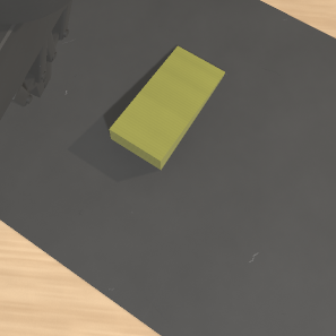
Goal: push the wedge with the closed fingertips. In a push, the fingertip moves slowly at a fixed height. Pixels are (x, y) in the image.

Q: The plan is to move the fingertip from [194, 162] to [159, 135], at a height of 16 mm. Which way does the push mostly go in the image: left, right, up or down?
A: left

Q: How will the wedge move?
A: It slides, and turns clockwise by about 20° (seen from above).
